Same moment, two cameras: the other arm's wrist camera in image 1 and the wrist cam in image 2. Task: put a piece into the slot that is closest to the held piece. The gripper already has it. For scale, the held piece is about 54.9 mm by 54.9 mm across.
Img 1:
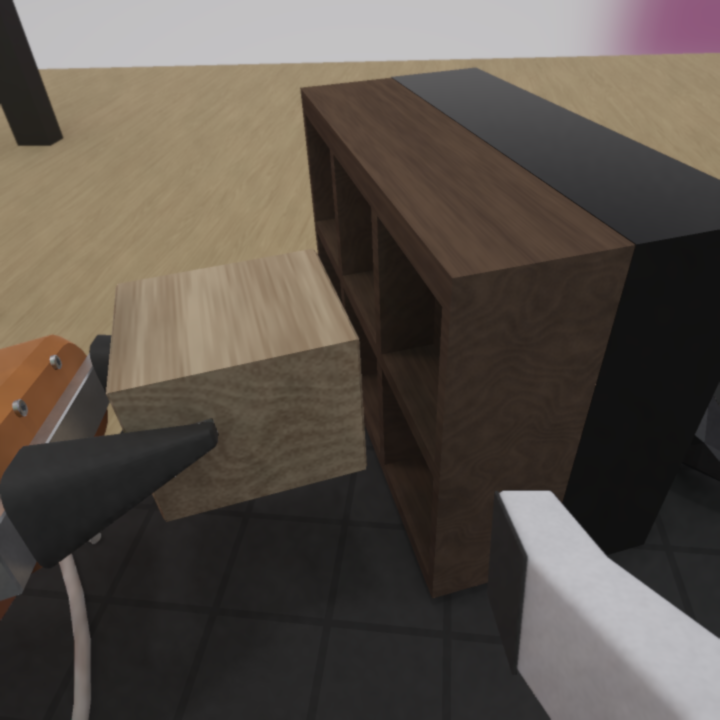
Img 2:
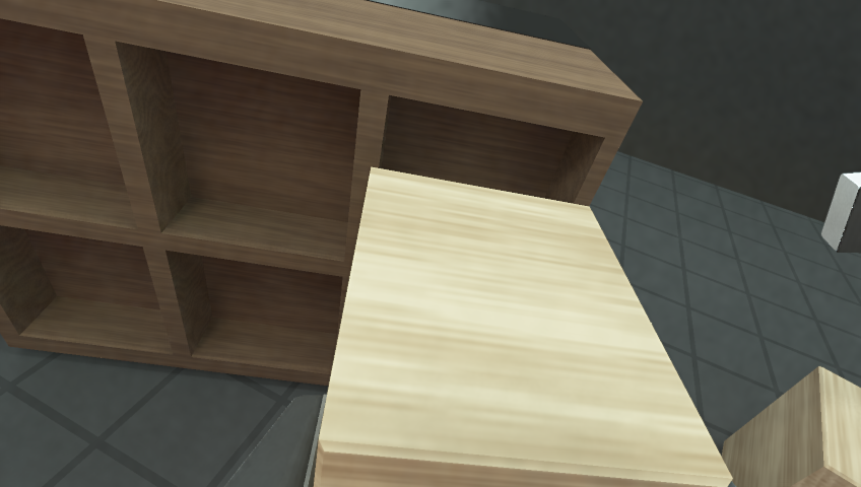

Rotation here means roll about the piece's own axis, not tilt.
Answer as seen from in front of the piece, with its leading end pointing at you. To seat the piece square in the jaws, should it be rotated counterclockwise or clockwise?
Clockwise
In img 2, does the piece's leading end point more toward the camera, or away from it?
Away
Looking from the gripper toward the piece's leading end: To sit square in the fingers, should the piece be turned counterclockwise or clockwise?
Counterclockwise
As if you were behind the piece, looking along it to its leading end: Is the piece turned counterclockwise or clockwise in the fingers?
Clockwise
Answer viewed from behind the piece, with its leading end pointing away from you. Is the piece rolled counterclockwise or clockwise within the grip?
Clockwise
